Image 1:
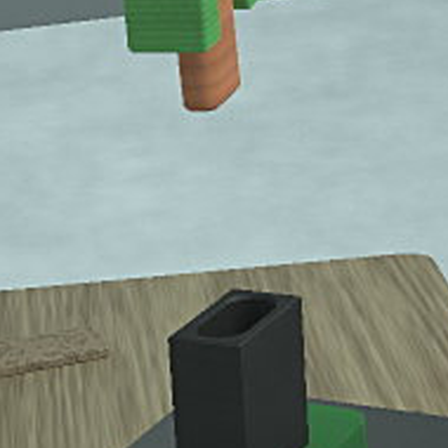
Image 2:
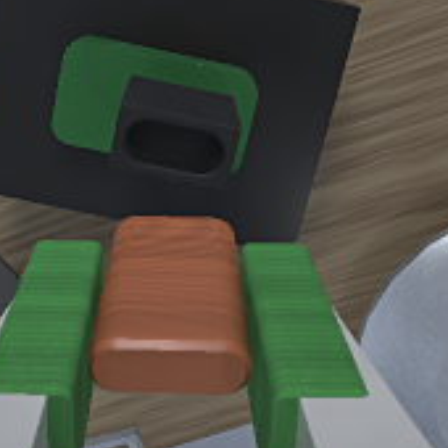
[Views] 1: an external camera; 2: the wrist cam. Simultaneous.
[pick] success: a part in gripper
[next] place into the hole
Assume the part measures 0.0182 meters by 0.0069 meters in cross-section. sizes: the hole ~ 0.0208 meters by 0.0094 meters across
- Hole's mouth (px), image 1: [235, 315]
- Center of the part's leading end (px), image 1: [212, 99]
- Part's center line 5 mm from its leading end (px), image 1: [209, 71]
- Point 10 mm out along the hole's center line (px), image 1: [232, 263]
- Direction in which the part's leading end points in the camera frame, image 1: [0.10, 0.94, 0.31]
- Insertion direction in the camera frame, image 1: [0.06, 0.95, 0.32]
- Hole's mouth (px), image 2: [174, 148]
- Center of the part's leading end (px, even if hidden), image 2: [174, 235]
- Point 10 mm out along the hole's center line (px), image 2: [173, 163]
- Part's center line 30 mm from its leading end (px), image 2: [169, 356]
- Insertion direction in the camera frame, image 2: [0.02, -0.24, 0.97]
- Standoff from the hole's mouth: 40 mm
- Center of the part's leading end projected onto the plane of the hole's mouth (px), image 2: [178, 154]
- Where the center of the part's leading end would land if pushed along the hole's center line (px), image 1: [227, 317]

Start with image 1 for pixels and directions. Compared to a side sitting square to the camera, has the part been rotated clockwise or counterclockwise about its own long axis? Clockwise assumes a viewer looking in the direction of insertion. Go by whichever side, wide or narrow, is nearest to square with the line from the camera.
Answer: Clockwise

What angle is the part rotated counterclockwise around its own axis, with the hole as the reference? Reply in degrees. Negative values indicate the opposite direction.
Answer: +11

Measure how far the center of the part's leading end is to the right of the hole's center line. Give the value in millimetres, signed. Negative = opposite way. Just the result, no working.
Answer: -2

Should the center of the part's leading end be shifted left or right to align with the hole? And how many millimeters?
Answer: Right, 2 mm
